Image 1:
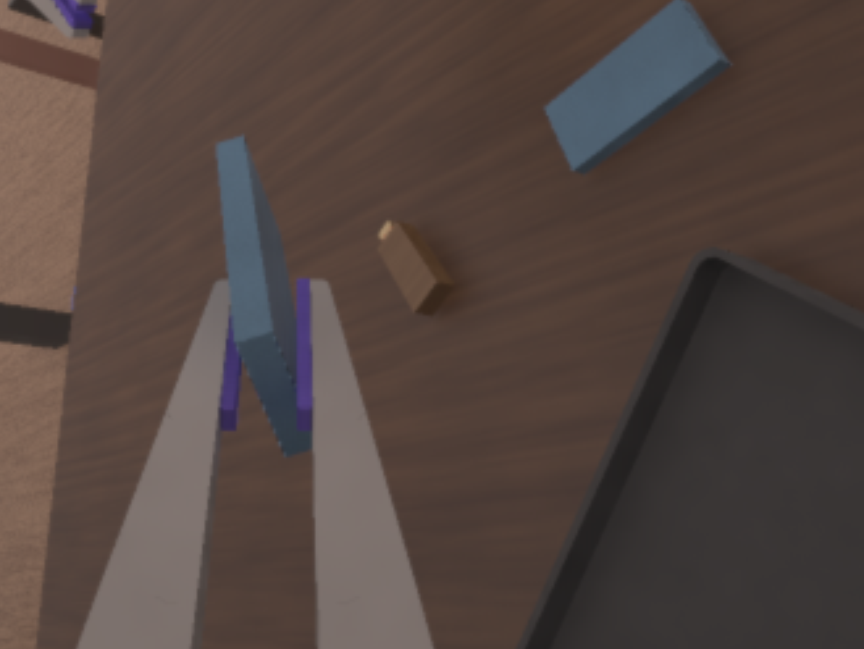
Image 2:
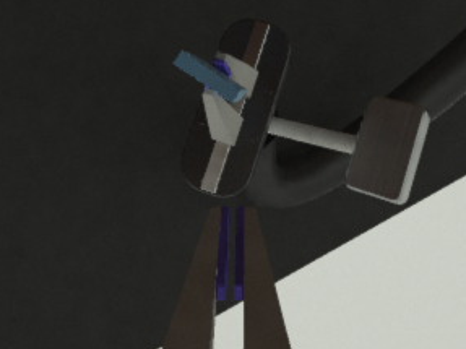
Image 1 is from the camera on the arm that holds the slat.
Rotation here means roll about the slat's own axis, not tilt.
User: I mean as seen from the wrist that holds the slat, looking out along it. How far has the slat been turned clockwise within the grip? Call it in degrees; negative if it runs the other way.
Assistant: -16.1

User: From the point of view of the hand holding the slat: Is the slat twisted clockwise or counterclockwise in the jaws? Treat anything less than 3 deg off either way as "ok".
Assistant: counterclockwise

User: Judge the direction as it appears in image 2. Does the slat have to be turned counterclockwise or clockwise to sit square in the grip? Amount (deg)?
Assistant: 16.1 deg counterclockwise
